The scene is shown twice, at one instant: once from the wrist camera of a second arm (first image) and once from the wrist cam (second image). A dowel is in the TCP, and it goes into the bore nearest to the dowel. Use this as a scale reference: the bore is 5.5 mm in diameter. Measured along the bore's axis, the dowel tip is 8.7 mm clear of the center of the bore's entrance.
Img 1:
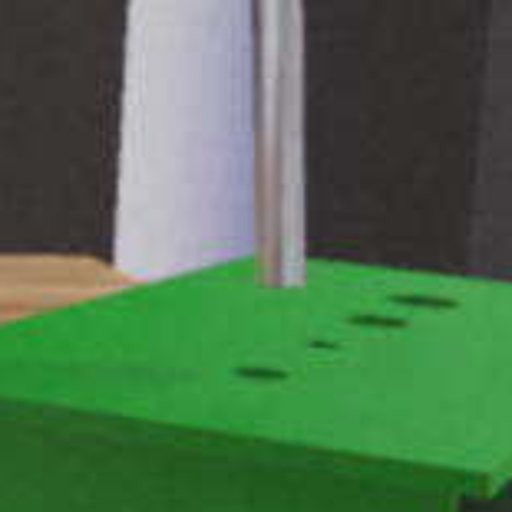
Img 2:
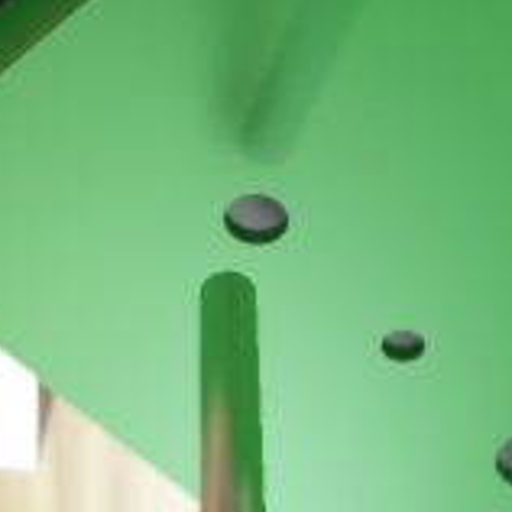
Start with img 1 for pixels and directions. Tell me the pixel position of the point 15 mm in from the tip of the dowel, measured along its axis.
x=278, y=124
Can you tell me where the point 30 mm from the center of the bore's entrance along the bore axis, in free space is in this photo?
x=283, y=54
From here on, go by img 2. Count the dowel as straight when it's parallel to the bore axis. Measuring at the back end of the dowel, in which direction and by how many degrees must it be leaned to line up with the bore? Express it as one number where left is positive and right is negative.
+4.1°
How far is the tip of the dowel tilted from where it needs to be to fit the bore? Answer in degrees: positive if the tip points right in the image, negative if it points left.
-4.1°
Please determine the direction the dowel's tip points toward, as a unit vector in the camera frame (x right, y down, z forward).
[0.01, -0.50, 0.87]
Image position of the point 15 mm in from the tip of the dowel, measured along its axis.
x=230, y=419
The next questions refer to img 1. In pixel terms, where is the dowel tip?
x=280, y=286
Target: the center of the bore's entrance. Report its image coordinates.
x=260, y=373
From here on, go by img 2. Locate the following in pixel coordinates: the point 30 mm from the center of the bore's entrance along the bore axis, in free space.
x=234, y=490
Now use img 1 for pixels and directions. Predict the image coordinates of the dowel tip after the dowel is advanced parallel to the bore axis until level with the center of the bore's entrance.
x=273, y=377
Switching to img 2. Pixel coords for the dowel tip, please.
x=228, y=292
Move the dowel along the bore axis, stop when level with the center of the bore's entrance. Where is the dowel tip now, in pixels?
x=234, y=224
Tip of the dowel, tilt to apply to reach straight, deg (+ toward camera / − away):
3.9°
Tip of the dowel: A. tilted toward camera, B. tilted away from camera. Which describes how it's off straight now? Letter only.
B
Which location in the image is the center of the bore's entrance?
x=256, y=219
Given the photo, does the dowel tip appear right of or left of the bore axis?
Left
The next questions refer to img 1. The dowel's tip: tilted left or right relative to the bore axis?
Right
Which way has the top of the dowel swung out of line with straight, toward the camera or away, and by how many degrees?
Away from the camera, 2.3°
